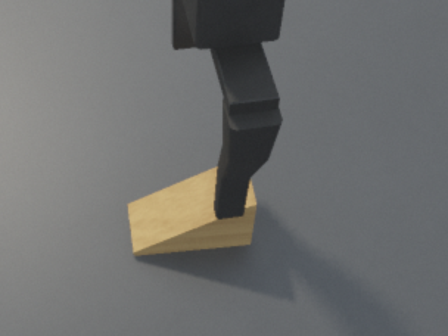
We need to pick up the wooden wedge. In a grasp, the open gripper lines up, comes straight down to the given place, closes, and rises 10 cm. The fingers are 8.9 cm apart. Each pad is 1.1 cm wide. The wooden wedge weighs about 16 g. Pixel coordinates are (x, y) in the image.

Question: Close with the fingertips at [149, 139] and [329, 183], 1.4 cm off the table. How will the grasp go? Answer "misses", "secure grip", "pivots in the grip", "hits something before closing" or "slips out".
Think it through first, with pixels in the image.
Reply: Way in: clear.
Between the pads: nothing. They close 0.5 cm to the side of it.
Answer: misses
